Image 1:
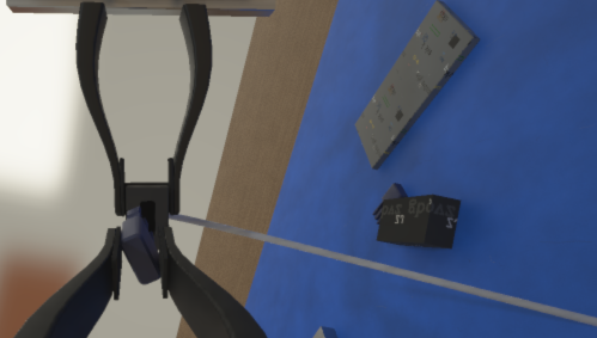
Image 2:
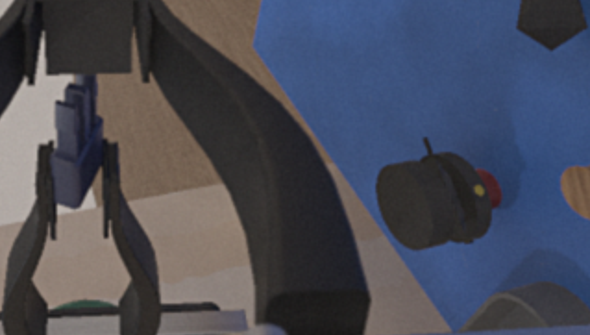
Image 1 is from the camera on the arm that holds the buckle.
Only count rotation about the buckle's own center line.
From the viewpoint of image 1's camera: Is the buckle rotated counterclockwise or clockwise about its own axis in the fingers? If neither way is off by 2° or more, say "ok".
counterclockwise

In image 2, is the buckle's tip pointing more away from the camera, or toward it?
toward

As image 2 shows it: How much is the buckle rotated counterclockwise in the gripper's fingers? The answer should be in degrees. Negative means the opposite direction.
-24

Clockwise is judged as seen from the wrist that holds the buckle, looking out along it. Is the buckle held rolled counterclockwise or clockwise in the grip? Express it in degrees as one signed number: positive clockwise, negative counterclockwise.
-24
